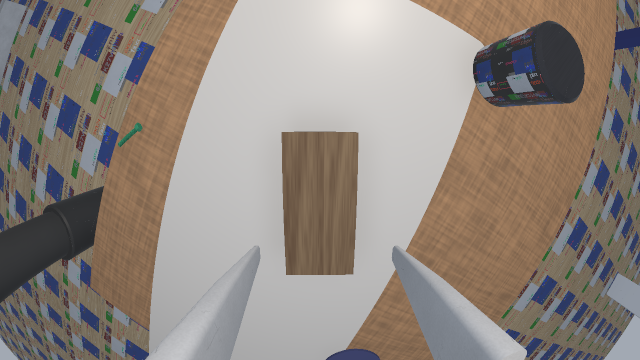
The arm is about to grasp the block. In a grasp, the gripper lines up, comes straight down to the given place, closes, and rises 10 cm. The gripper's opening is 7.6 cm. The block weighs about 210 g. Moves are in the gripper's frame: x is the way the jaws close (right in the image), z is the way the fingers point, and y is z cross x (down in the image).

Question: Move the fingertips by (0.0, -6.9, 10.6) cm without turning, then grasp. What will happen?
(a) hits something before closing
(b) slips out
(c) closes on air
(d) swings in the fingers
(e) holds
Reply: e

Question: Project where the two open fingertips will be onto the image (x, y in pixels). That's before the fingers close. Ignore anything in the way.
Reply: (281, 129) and (365, 130)

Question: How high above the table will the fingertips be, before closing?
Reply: 2.2 cm
